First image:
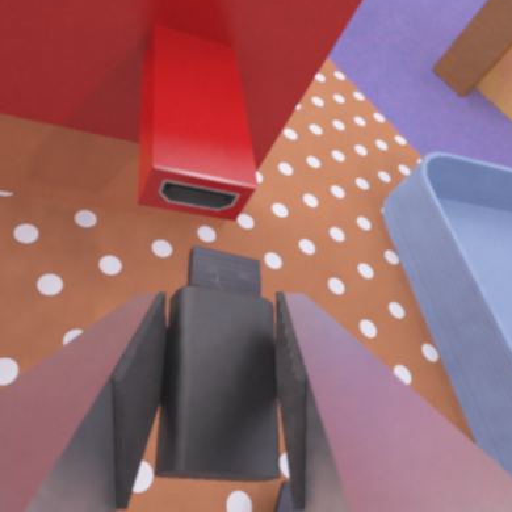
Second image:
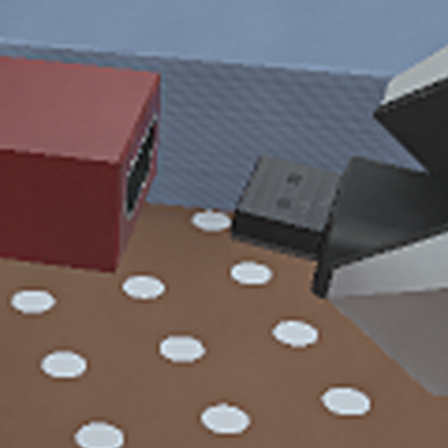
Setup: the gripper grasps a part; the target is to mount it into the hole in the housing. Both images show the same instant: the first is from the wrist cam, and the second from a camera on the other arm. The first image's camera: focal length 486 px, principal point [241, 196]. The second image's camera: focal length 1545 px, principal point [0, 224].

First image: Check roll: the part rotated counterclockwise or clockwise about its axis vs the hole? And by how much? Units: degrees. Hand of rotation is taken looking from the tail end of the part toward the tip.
Clockwise, 2°

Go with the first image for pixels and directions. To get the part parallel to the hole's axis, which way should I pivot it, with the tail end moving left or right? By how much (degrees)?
Right, 6°

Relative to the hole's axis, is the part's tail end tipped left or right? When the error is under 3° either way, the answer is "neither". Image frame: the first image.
Left

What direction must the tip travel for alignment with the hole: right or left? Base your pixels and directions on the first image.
Left

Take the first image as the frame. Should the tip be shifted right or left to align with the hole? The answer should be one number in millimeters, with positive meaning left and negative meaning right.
4.0

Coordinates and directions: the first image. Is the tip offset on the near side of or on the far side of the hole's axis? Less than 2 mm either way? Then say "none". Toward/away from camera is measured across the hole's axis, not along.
Far side

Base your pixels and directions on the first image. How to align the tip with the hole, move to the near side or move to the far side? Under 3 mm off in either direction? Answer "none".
Near side

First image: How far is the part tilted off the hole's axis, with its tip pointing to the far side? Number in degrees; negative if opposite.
-4

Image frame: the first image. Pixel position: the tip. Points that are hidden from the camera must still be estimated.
[223, 257]

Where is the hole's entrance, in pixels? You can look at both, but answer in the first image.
[198, 196]

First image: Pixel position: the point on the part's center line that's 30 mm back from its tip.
[219, 422]

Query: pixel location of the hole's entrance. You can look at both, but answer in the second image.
[140, 169]

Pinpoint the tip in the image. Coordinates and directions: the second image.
[243, 199]

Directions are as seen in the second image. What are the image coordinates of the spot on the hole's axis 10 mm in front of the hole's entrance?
[242, 181]

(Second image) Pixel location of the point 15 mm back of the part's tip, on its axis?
[389, 237]

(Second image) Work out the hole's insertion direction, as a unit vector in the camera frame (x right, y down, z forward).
[-0.96, -0.13, 0.23]

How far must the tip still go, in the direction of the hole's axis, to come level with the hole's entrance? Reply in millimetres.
9.7 mm

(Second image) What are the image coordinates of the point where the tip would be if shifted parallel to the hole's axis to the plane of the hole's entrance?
[150, 188]

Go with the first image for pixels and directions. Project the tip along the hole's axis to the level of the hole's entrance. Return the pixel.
[219, 218]
